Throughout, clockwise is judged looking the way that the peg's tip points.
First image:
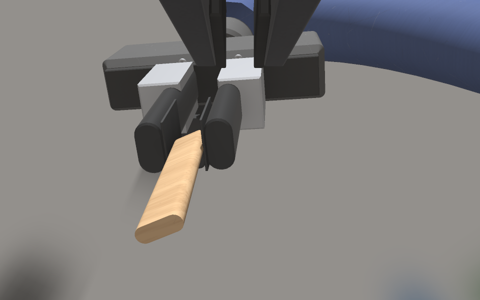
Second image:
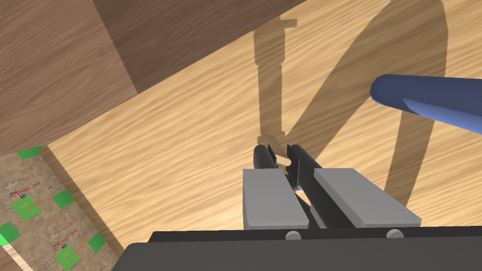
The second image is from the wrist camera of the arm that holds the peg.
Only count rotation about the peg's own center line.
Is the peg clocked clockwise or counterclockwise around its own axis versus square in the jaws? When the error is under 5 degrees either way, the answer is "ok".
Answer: clockwise

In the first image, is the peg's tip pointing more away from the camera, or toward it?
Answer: toward

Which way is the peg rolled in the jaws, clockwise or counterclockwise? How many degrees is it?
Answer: clockwise, 20 degrees
